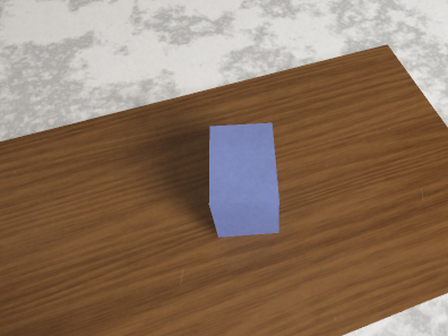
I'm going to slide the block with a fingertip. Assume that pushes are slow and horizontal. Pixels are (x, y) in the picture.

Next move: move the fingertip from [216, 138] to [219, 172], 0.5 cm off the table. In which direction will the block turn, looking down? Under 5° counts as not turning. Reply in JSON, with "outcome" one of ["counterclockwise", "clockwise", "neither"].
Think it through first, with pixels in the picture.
In the picture, it goes mostly down.
The center of mass is at [245, 180]. Projected to the push's height, it's at [246, 194].
The push's line passes left of the center of mass.
Pushing down, left of the center of mass, turns it counterclockwise.
Answer: {"outcome": "counterclockwise"}
